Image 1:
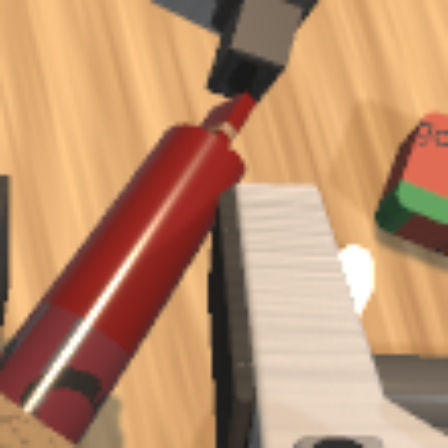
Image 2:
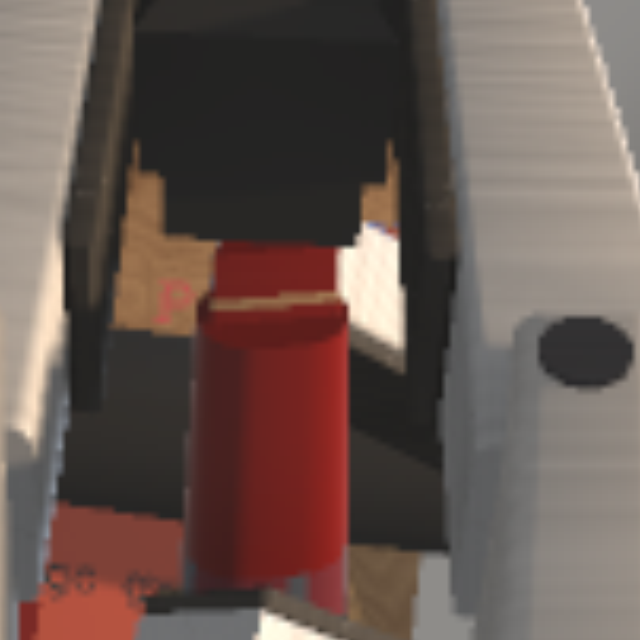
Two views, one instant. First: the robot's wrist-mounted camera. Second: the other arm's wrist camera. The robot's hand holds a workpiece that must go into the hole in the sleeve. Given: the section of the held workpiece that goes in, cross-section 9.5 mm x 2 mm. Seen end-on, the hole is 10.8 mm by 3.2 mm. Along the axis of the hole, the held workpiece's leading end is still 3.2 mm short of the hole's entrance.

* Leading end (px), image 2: [274, 243]

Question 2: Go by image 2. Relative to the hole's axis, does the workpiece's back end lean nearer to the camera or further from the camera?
Nearer

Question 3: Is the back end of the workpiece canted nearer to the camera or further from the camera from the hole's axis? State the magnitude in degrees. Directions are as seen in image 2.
15.8° nearer
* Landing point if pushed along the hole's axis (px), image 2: [275, 215]
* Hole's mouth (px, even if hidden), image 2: [262, 213]
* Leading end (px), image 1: [235, 104]
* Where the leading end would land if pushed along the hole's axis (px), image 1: [243, 78]

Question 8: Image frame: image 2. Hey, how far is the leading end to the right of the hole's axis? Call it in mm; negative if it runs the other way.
1
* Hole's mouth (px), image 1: [243, 81]
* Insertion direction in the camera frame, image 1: [0.31, -0.87, 0.38]
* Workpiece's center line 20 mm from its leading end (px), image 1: [134, 256]
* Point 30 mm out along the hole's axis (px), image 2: [255, 441]
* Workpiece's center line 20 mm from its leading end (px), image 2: [268, 448]
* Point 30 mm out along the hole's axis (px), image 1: [163, 344]

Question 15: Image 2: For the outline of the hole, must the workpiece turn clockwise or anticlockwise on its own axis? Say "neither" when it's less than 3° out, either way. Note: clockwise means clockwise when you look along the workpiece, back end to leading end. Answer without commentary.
Anticlockwise
